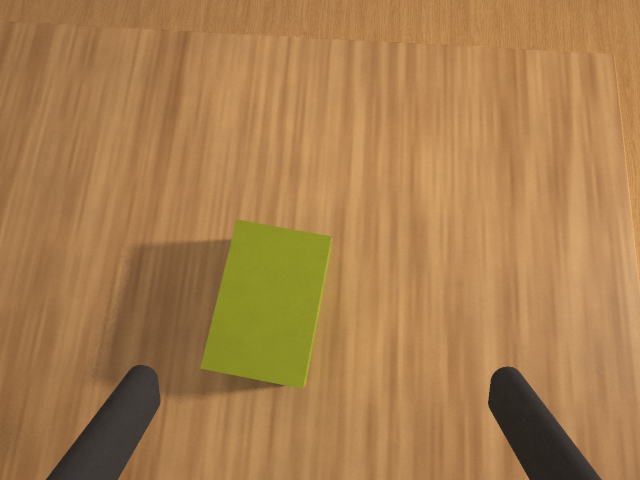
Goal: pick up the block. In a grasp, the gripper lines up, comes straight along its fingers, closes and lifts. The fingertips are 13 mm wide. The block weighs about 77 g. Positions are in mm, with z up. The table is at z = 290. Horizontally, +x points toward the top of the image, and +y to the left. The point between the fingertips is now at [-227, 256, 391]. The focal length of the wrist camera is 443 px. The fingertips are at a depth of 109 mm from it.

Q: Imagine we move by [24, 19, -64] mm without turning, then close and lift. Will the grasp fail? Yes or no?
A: Yes

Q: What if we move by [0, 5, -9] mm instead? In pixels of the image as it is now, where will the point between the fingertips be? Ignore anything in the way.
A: [303, 383]

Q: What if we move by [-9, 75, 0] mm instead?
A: [17, 423]

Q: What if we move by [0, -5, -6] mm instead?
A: [343, 383]

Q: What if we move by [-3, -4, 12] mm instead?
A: [341, 403]

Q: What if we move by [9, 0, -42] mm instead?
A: [323, 349]

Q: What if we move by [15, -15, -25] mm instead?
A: [370, 329]
